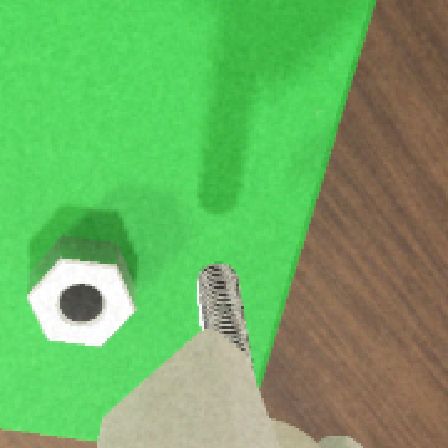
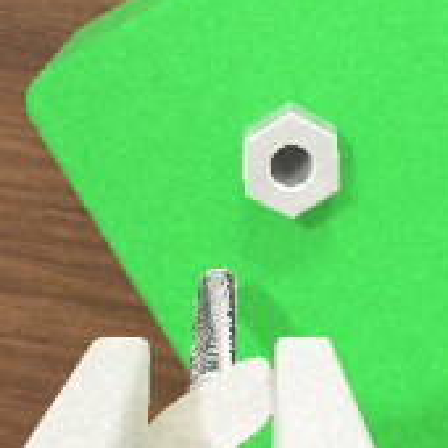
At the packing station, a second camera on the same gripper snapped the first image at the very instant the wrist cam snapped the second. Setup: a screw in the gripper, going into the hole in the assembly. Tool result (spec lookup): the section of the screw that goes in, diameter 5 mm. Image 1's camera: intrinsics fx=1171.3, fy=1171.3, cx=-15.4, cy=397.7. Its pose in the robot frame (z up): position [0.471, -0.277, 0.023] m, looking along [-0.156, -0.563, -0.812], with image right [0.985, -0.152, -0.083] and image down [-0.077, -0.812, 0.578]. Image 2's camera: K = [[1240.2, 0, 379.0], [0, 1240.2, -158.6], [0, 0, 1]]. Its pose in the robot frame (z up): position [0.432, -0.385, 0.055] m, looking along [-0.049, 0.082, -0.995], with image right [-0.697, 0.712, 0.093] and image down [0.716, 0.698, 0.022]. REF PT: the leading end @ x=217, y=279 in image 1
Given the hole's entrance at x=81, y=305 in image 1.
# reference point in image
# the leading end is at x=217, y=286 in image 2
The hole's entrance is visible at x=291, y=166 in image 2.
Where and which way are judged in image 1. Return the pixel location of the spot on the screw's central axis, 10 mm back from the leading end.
x=223, y=323
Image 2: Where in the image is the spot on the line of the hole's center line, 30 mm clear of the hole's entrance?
x=297, y=249
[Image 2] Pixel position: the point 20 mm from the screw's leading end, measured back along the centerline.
x=213, y=356
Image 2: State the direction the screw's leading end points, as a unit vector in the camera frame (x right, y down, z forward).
[-0.11, -0.02, 0.99]
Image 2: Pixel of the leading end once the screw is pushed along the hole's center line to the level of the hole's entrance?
x=218, y=279
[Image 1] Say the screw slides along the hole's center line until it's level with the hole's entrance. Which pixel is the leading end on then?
x=215, y=269
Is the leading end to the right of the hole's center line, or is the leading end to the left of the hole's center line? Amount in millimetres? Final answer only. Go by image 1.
16.4 mm right
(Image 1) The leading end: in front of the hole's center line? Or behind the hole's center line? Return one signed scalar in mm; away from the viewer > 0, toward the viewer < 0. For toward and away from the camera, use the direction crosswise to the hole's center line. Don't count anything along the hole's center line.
-3.6
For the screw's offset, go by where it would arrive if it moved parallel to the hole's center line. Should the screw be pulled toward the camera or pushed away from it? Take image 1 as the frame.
pushed
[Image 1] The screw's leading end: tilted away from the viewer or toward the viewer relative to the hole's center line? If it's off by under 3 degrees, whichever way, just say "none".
none
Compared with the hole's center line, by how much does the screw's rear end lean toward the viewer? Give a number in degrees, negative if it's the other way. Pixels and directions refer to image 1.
1
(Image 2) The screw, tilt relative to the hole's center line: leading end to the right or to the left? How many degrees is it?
1 degree left
